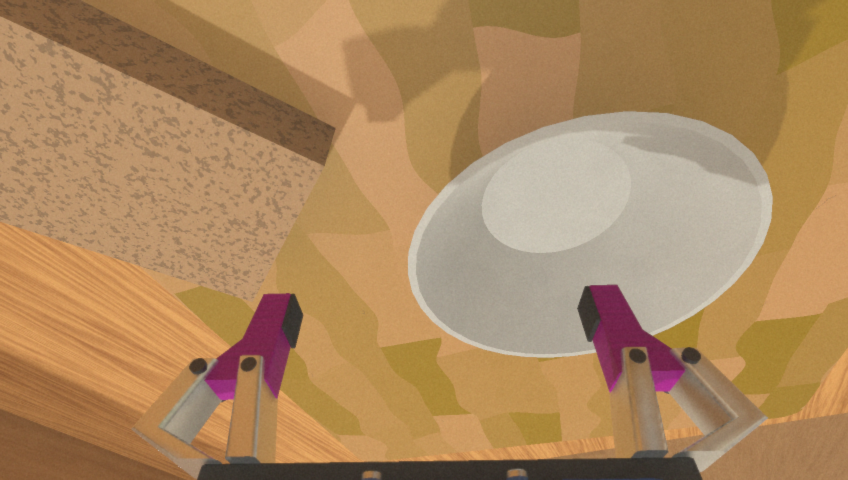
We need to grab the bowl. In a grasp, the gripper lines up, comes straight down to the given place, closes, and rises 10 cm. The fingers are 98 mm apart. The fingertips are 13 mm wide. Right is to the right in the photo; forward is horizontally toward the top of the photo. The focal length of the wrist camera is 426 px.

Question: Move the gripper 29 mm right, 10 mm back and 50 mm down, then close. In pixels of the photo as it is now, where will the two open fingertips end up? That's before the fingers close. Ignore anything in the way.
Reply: (391, 227) and (610, 220)

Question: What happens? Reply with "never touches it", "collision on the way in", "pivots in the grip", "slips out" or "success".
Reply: pivots in the grip

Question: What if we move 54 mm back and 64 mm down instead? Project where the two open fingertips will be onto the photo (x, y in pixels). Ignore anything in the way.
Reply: (344, 270) and (523, 265)

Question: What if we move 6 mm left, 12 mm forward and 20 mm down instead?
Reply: (288, 240) and (557, 231)

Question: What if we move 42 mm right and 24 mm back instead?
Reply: (419, 341) and (674, 335)

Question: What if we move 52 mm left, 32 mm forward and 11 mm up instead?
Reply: (82, 264) and (430, 254)

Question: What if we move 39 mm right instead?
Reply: (410, 304) and (693, 297)

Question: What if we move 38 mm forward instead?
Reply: (273, 225) and (614, 214)

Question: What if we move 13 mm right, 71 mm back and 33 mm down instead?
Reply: (364, 336) and (552, 331)
